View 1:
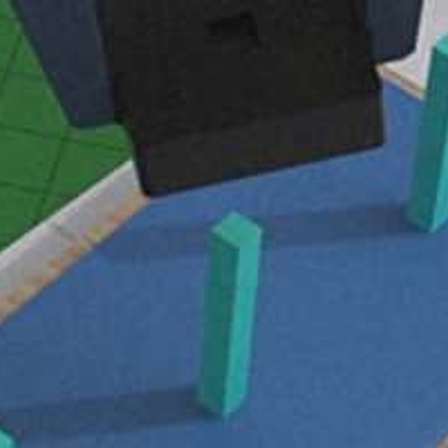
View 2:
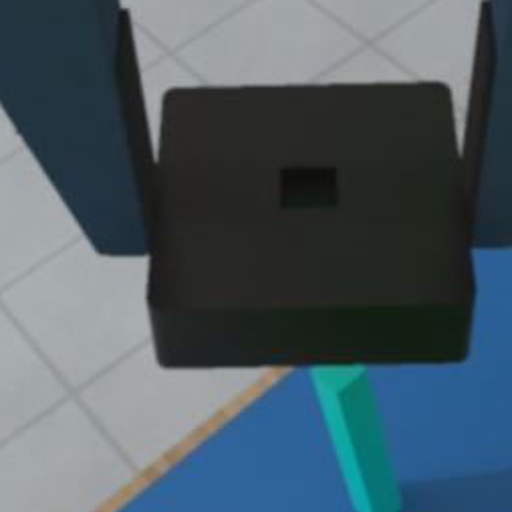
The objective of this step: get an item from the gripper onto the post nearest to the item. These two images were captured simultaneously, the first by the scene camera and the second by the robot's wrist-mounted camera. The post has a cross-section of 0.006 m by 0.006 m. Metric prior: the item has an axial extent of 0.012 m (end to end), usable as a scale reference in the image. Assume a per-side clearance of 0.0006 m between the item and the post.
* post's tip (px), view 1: [236, 229]
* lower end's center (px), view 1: [239, 86]
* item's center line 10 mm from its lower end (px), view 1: [233, 41]
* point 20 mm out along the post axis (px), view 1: [244, 140]
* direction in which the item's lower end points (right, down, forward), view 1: [0.07, 0.56, 0.83]
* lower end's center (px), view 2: [310, 249]
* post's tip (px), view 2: [338, 369]
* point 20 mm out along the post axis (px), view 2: [314, 288]
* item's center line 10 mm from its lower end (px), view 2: [309, 197]
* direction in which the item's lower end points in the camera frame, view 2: [0.02, 0.65, 0.76]
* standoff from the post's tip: 30.1 mm
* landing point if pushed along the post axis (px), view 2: [346, 377]
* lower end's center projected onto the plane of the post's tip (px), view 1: [227, 223]
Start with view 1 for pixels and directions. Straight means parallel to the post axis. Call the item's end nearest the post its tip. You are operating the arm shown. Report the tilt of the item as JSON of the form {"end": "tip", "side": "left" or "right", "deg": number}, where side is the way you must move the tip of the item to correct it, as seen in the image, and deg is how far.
{"end": "tip", "side": "left", "deg": 8.8}
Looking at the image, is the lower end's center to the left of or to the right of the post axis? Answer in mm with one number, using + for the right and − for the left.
-1.6
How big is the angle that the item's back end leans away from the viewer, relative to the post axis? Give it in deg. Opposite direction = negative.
-4.2
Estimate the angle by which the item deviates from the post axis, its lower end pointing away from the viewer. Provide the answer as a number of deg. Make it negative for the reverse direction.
4.2
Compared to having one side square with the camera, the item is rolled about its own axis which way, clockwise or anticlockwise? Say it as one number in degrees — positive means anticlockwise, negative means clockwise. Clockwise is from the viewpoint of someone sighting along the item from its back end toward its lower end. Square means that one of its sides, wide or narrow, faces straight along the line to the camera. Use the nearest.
7.2
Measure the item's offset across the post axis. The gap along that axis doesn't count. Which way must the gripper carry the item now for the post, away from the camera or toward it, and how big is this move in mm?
Toward the camera, 1.2 mm.
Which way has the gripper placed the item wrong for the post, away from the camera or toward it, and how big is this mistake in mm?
Away from the camera, 1.2 mm.
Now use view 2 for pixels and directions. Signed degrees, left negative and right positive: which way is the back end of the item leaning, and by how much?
+9.8°
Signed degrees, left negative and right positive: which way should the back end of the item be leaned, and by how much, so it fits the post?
-9.8°
